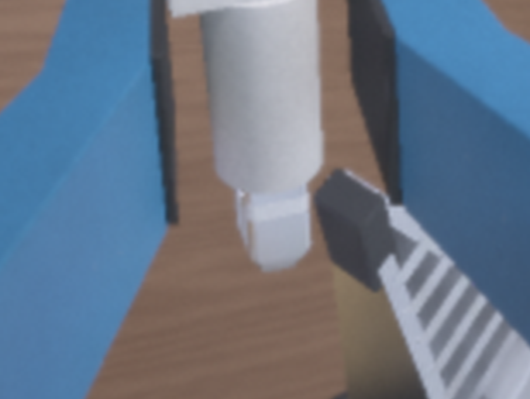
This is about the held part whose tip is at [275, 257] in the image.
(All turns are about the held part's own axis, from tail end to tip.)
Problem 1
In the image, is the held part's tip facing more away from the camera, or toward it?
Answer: Away

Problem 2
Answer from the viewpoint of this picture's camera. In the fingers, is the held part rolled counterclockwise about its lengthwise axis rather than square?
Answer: Yes
